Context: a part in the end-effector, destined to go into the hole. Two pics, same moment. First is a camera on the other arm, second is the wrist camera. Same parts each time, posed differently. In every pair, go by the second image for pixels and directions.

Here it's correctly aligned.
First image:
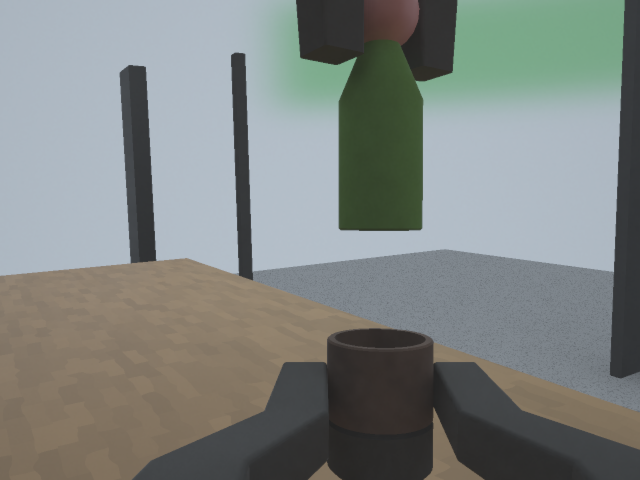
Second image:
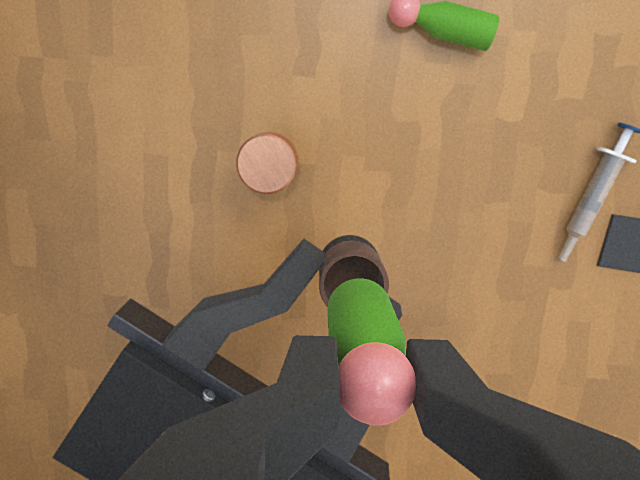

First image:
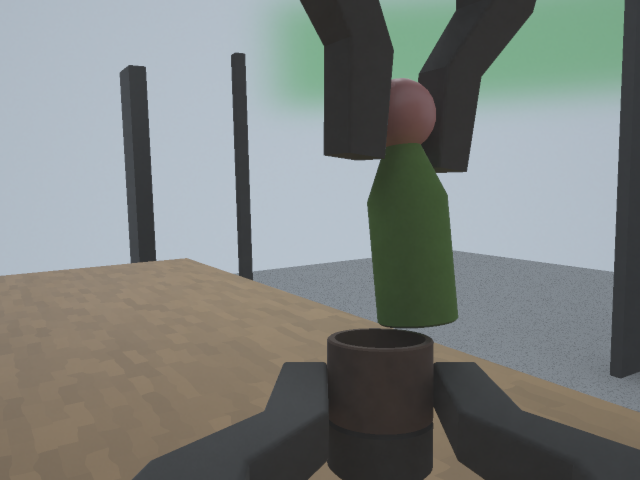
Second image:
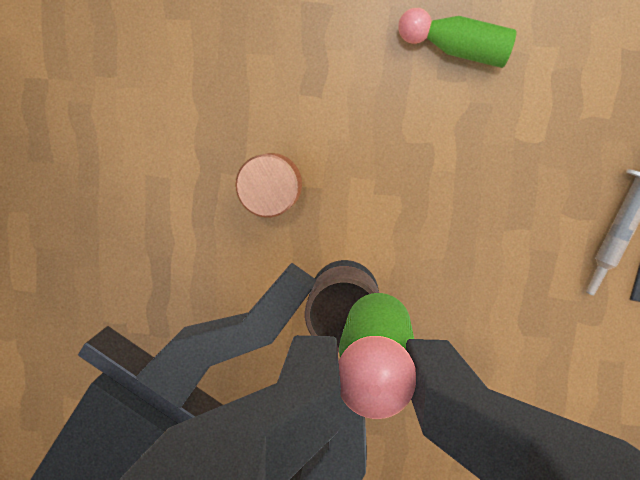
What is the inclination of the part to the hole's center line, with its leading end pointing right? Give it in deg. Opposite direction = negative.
3
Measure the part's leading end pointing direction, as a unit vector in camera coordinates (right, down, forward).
[0.12, -0.08, 0.99]

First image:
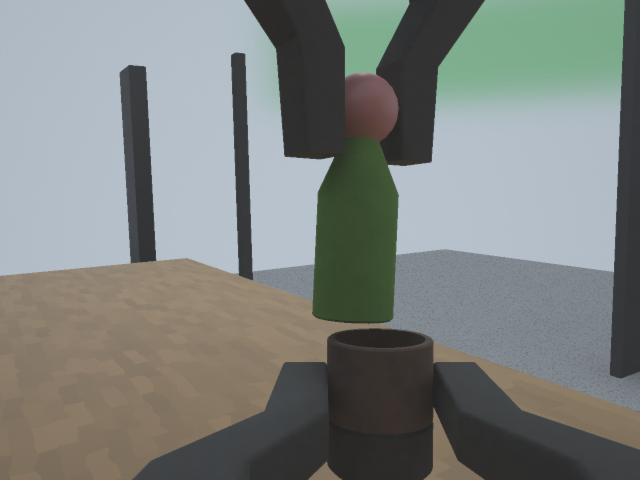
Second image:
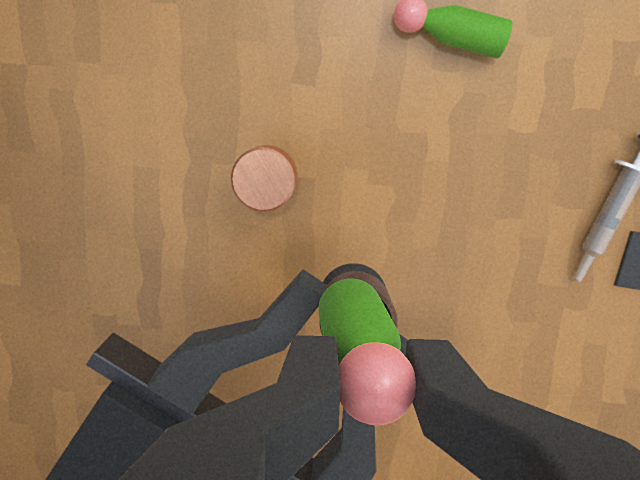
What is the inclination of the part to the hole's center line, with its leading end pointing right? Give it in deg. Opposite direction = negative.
-3
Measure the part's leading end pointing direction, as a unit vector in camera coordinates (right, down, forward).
[-0.06, -0.20, 0.98]

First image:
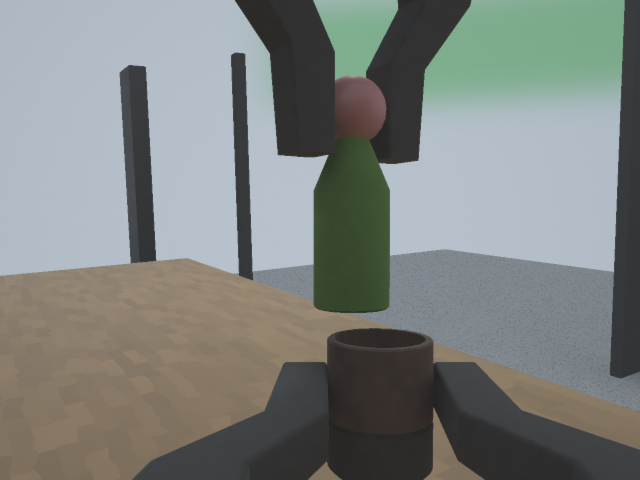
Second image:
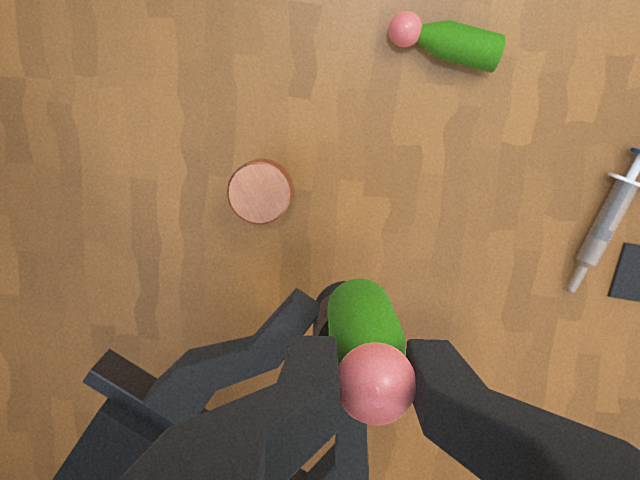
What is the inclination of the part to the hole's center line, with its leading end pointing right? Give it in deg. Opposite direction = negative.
0
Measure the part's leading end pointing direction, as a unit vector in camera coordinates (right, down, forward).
[0.00, -0.20, 0.98]

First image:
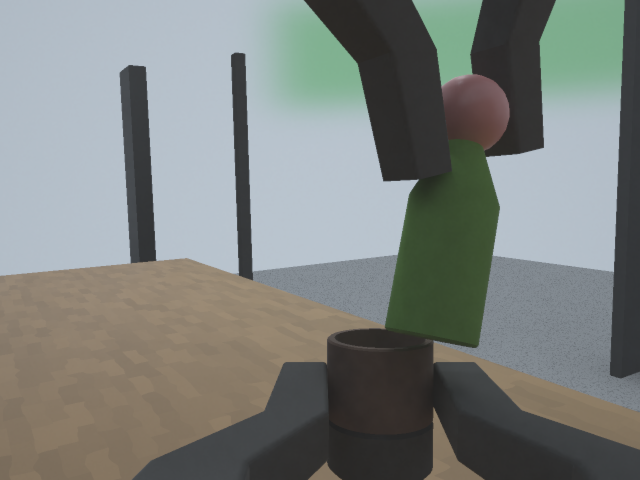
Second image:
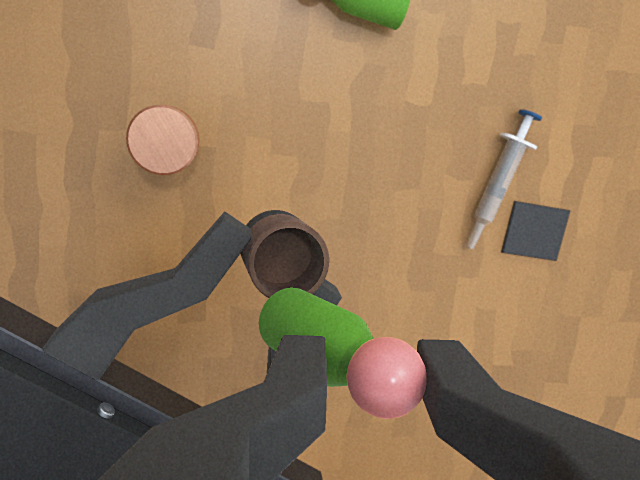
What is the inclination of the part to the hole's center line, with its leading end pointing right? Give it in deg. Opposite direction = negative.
-16
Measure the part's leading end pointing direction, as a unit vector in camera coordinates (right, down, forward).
[-0.48, -0.13, 0.87]

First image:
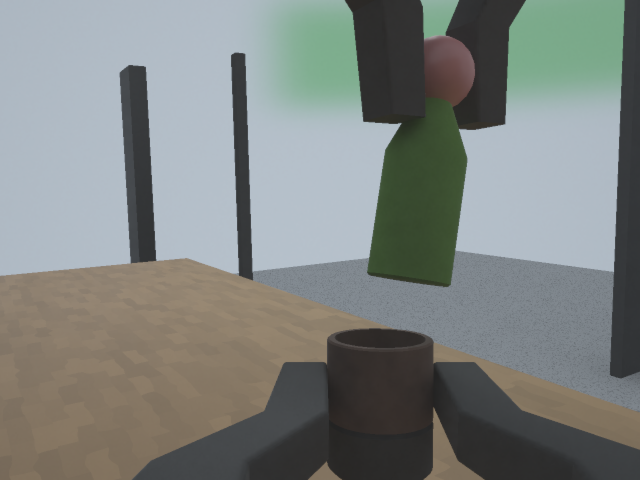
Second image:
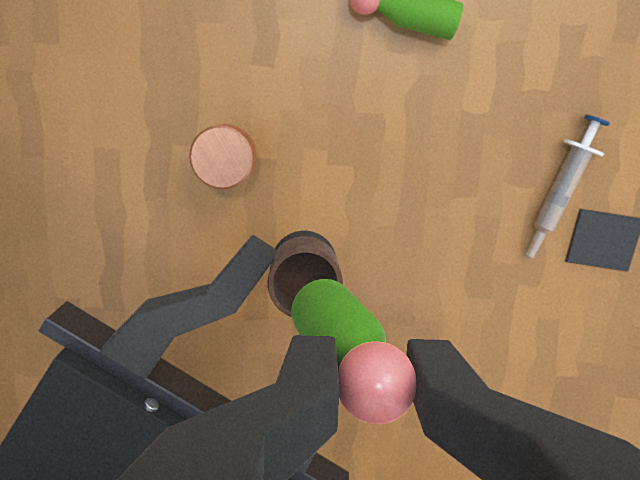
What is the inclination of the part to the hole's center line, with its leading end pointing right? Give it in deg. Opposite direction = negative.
-11
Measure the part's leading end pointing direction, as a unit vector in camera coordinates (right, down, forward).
[-0.23, -0.19, 0.95]
